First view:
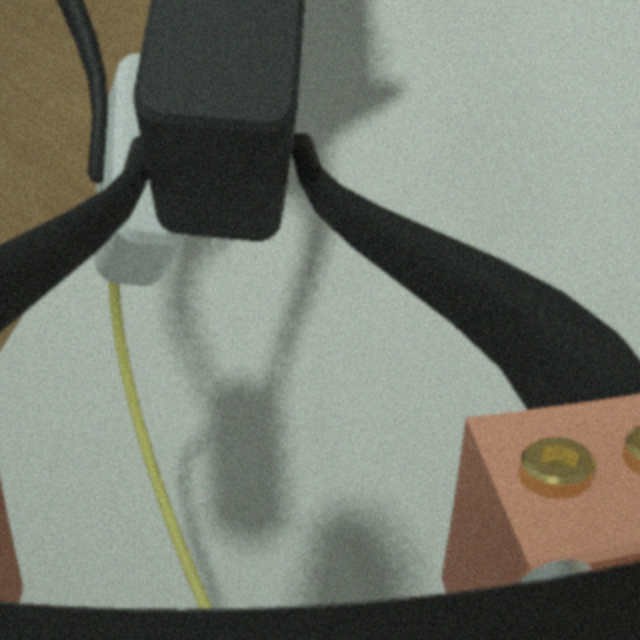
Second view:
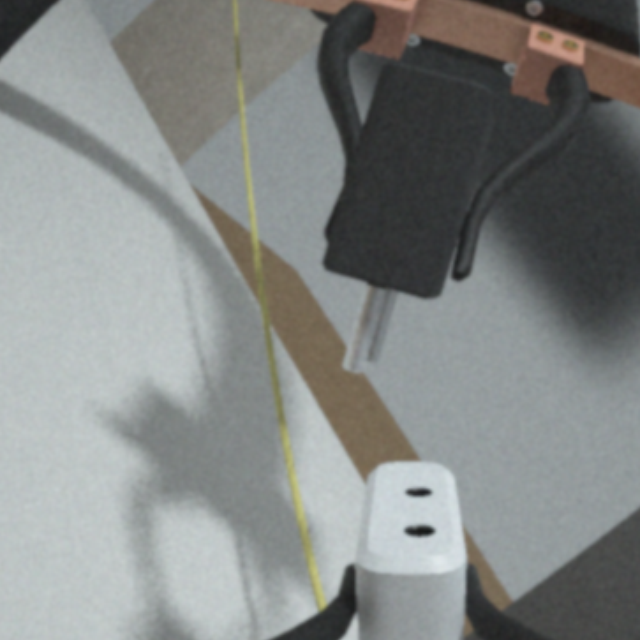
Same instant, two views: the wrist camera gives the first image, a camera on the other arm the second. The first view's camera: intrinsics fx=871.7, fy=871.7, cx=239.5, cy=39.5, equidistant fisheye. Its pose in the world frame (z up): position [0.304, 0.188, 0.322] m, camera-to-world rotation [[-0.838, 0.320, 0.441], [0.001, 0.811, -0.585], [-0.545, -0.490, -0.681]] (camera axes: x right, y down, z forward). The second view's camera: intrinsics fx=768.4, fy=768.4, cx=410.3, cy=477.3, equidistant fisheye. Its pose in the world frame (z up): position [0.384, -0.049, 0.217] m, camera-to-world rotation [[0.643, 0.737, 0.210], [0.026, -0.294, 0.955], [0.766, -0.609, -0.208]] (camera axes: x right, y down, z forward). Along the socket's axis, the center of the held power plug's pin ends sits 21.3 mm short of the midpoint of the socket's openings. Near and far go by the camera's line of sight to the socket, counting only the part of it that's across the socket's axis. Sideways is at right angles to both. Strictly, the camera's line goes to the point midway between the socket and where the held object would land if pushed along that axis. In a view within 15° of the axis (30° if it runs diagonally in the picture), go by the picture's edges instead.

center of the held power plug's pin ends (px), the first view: (226, 197)
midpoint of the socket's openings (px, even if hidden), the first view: (148, 123)
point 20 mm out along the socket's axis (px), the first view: (166, 76)
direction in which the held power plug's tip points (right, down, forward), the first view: [-0.01, 0.56, 0.83]
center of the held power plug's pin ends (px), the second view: (360, 366)
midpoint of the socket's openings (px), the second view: (419, 510)
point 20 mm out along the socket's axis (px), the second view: (419, 404)
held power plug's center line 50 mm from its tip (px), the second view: (427, 140)
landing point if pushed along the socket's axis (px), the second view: (362, 461)
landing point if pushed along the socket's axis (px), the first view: (199, 240)

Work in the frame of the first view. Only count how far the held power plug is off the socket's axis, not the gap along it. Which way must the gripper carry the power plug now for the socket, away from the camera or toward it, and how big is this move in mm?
Away from the camera, 22 mm.

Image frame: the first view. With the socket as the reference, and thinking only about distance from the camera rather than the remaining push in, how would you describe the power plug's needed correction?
Further from the camera

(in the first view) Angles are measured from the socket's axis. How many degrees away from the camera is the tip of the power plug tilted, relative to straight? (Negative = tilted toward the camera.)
10°

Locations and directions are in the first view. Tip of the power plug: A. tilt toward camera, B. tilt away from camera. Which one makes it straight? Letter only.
A

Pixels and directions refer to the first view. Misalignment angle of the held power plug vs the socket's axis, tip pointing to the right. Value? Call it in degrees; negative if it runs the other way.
14

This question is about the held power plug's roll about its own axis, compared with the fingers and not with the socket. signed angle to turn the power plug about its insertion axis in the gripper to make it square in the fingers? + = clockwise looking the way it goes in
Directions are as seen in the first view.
-7°

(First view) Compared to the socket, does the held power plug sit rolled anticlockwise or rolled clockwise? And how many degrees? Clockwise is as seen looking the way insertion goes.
clockwise, 7°

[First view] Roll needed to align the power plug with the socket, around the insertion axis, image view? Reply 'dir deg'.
ccw 7
